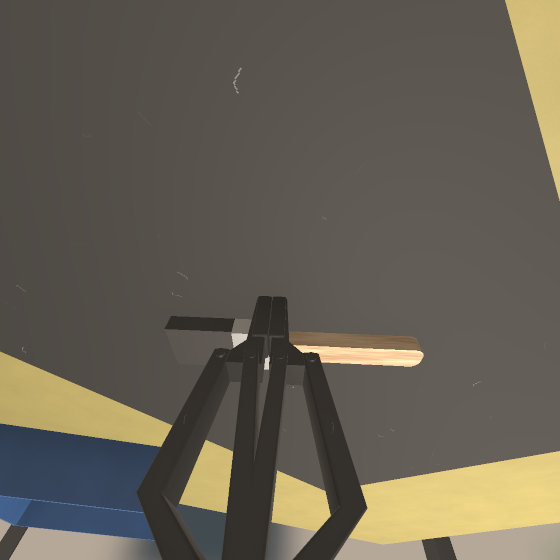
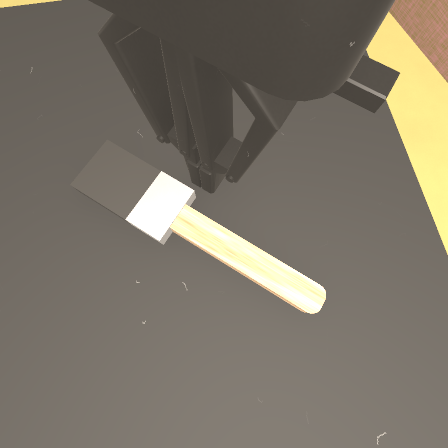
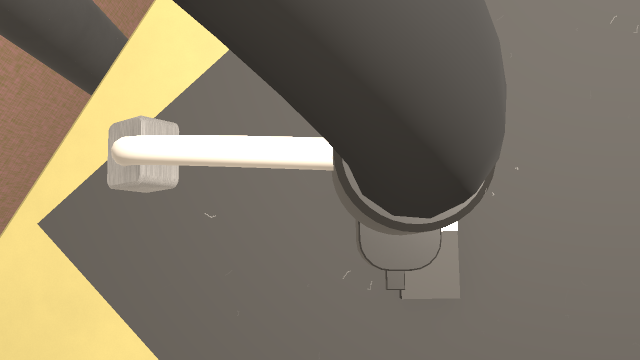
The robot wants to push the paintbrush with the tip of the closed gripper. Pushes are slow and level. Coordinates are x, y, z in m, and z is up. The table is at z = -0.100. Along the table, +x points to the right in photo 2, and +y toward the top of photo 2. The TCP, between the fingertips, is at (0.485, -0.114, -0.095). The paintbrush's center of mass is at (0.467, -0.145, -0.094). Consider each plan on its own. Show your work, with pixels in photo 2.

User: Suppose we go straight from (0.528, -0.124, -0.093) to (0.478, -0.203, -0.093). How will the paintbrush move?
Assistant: Center of mass: (180, 219)
Path: (272, 189) to (195, 312)
Looking along the push, its line passes 0.040 m left of the center of mass.
Pushing on the left turns it clockwise.
Answer: It slides, and turns clockwise by about 40° (seen from above).

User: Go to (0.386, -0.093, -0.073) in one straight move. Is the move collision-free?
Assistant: Path of the gripper's tip: (209, 176) to (50, 129)
Height above the table: 0.005 m to 0.027 m
After 0.019 m, a finger hits the paintbrush at (182, 185).
Answer: No
